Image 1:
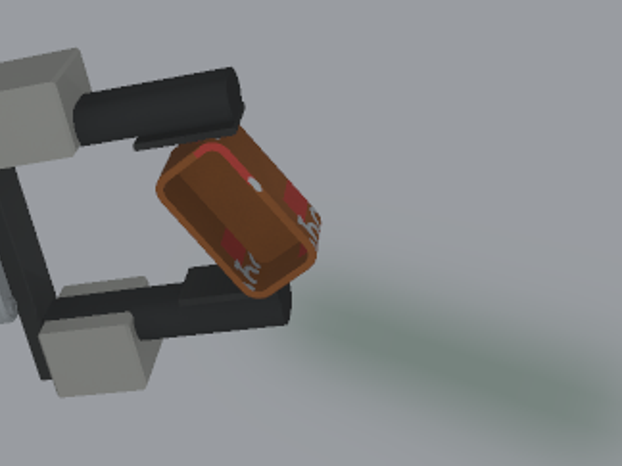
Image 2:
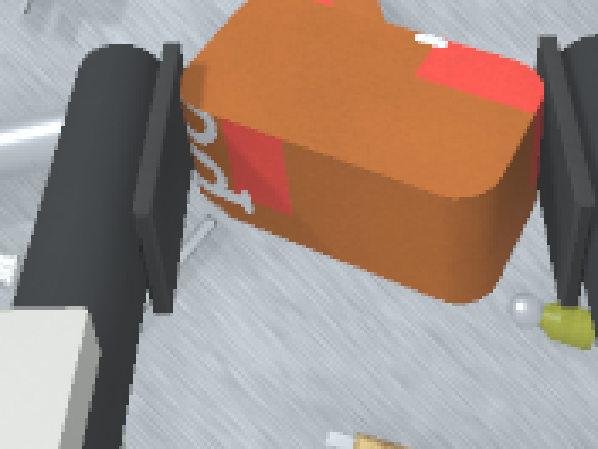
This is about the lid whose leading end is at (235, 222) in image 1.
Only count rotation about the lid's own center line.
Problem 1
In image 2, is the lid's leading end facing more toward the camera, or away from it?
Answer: away

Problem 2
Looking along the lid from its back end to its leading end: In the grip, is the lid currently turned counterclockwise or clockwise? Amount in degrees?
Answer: 28 degrees clockwise

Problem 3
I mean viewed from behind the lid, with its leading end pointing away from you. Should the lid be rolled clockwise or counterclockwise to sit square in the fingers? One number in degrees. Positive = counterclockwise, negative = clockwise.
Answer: 28

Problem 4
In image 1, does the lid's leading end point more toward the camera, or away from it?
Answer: toward
